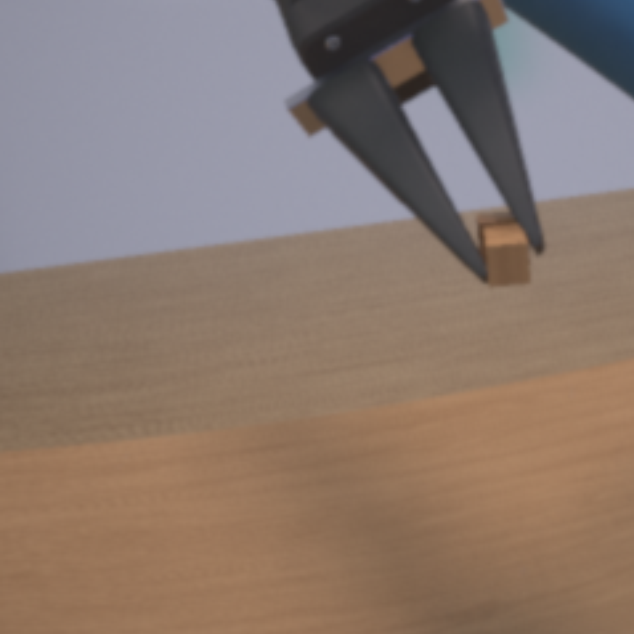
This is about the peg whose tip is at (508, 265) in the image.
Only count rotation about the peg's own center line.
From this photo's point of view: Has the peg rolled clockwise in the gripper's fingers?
yes
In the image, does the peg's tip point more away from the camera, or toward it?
toward
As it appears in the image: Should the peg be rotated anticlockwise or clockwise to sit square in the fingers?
anticlockwise
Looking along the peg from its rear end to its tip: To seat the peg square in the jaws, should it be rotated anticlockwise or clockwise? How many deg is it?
25° clockwise
